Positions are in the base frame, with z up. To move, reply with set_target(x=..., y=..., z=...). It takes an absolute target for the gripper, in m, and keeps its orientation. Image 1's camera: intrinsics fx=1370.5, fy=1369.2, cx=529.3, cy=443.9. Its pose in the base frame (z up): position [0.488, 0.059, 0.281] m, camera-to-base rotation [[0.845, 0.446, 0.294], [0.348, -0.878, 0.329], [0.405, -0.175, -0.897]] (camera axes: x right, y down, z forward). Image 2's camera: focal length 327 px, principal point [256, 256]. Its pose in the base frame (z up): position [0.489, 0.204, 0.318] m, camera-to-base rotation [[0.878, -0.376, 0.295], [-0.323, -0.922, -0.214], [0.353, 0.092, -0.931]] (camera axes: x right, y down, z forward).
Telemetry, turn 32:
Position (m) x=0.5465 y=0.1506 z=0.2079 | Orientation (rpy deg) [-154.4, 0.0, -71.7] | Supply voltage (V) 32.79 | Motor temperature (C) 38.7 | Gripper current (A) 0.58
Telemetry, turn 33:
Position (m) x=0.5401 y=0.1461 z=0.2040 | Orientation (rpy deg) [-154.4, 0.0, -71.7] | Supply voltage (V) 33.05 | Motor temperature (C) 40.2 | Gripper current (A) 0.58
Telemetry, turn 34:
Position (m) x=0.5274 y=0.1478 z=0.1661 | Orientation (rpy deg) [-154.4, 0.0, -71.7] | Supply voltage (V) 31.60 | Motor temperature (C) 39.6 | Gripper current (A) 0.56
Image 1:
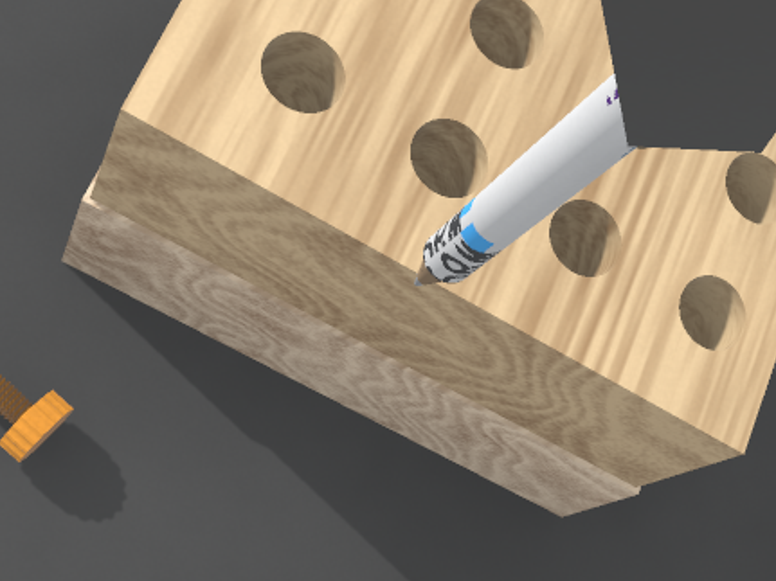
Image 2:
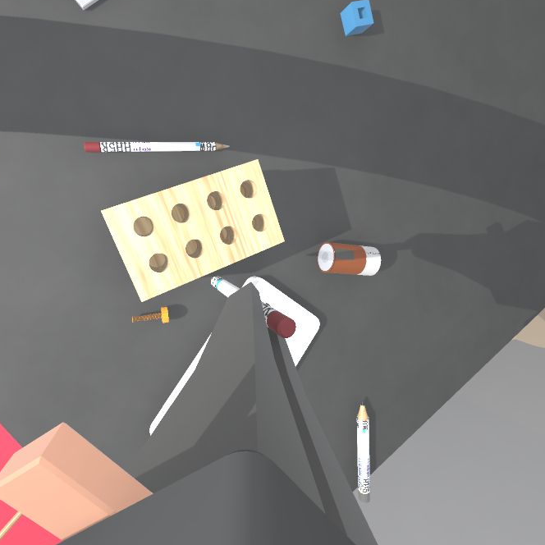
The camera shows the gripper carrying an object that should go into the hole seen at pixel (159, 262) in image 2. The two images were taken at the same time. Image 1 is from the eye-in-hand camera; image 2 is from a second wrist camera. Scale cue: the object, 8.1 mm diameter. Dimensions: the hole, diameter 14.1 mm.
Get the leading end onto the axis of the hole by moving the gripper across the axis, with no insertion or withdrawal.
set_target(x=0.4971, y=0.1727, z=0.1661)
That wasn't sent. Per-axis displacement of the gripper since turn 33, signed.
x=-0.0127 y=0.0017 z=-0.0379
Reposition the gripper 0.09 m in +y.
set_target(x=0.5274, y=0.2378, z=0.1661)
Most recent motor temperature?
39.6 C
